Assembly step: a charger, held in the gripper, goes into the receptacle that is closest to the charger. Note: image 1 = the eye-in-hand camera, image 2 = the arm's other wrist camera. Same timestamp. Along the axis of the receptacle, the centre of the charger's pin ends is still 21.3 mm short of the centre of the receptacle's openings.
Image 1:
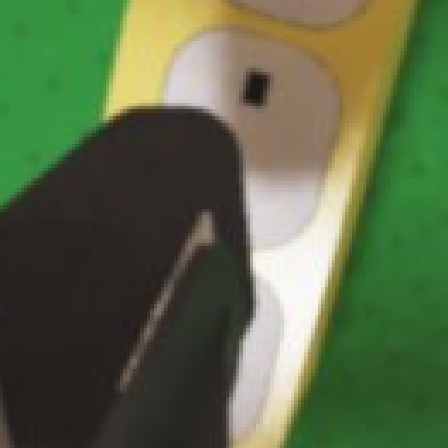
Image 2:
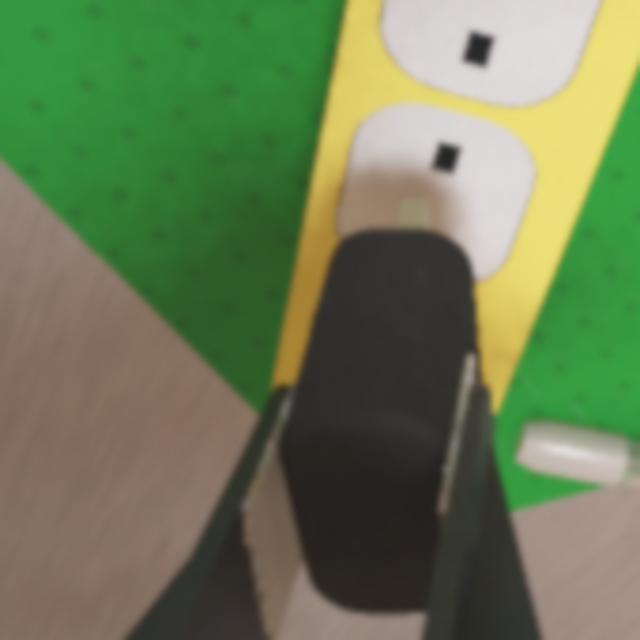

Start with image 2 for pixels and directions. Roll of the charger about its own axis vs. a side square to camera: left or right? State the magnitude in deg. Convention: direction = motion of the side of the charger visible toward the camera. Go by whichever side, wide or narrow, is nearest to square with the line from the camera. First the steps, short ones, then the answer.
Across its leading end, its midline runs from [410, 264] to [433, 264]
Square to the camera, that would run from [410, 262] to [433, 266]
So it's rolled about 13° left
Final answer: left, 13°
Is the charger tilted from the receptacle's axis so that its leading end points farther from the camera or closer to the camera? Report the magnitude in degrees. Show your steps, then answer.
If it were straight, the charger would be seen about 43° from end-on
It's seen about 38° from end-on
Its tail end leans 43 - 38 = 5° closer to the camera, so its leading end points farther from the camera
Final answer: farther, 5°
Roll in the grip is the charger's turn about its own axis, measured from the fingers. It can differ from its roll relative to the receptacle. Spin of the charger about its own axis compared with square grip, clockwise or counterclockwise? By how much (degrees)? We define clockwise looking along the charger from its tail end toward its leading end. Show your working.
Across its leading end, its midline runs from [410, 264] to [433, 264]
Square in the fingers, that would run from [410, 264] to [433, 264]
So it's rolled about 0°
Final answer: 0°
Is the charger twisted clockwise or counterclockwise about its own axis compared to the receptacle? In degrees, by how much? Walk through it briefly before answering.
Across its leading end, its midline runs from [410, 264] to [433, 264]
Matched to the receptacle, that would run from [410, 262] to [433, 267]
So it's rolled about 18° counterclockwise
Final answer: counterclockwise, 18°
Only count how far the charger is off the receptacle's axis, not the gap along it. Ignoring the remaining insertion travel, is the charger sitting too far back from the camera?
No.
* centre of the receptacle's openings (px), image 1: [243, 142]
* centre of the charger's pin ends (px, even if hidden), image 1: [211, 188]
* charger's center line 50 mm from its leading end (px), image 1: [106, 325]
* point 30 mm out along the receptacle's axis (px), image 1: [198, 184]
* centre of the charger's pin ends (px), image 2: [422, 264]
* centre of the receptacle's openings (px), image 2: [433, 201]
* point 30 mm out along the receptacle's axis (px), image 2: [415, 312]
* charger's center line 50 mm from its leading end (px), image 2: [384, 476]
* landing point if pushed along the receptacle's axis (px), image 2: [434, 188]
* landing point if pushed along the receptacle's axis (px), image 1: [241, 158]
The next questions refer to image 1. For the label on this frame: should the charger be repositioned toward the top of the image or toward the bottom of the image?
Top
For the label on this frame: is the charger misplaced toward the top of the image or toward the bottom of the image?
Bottom
